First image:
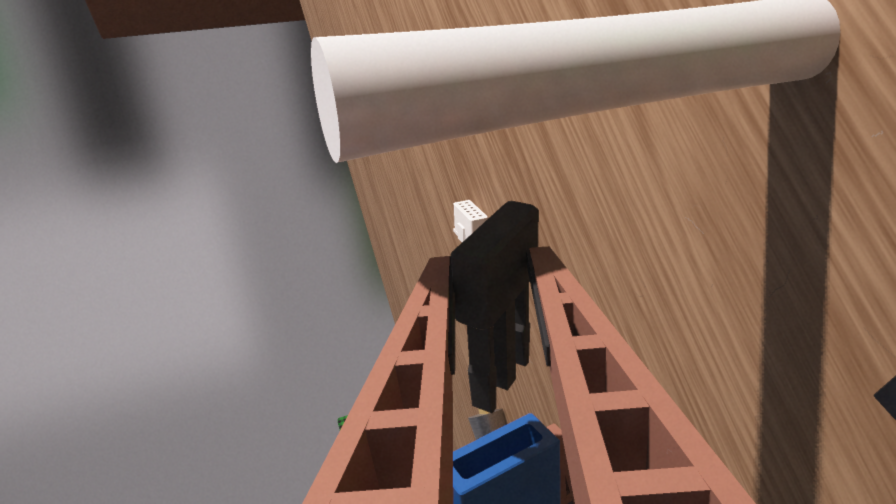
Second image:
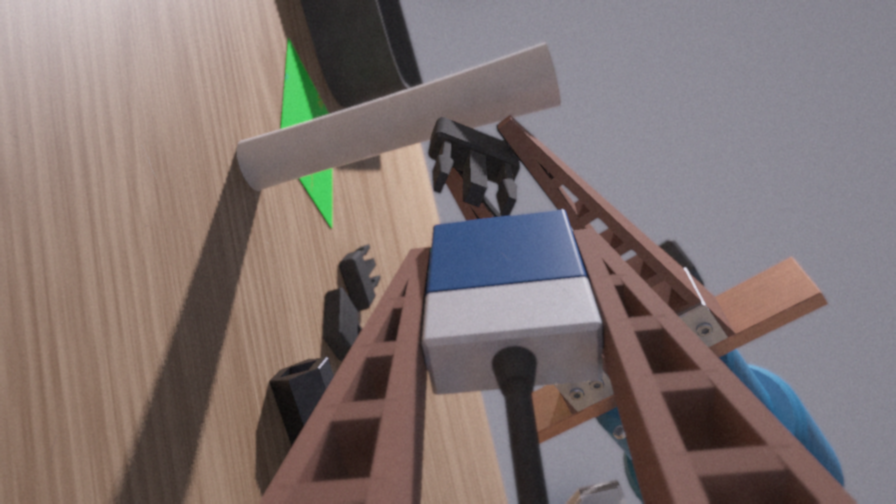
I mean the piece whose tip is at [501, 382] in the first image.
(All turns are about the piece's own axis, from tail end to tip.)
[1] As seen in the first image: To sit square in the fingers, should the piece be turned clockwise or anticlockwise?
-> Anticlockwise
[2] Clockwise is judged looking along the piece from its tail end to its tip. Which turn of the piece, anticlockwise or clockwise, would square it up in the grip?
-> Anticlockwise
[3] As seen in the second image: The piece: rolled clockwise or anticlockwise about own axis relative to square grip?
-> Anticlockwise
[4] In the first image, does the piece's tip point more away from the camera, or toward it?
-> Away
